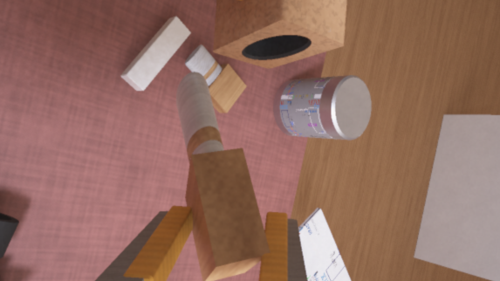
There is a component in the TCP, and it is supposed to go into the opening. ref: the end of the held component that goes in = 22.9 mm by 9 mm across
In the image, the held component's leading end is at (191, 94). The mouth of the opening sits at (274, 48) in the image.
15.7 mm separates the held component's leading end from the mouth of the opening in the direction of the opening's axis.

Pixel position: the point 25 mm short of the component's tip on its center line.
(210, 174)
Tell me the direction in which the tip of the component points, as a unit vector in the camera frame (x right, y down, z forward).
[-0.27, -0.93, 0.26]
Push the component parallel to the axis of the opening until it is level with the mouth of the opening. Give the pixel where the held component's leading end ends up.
(195, 39)
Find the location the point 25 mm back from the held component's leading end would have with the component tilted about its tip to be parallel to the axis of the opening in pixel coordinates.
(185, 181)
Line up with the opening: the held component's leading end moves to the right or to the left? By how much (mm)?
22.7 mm right
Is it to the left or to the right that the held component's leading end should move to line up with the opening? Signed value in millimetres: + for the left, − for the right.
-22.7
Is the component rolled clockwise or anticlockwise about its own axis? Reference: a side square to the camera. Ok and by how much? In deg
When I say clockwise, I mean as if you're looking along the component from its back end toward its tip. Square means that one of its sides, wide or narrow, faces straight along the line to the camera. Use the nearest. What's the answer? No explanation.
10° clockwise
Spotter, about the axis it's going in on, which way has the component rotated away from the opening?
Counterclockwise
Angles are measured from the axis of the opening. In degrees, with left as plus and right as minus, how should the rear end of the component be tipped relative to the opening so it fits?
+17°
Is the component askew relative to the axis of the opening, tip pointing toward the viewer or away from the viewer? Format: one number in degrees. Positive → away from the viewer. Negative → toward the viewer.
19
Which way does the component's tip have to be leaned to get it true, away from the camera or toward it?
Toward
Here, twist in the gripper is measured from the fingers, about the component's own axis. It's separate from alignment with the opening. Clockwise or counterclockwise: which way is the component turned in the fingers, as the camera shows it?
clockwise
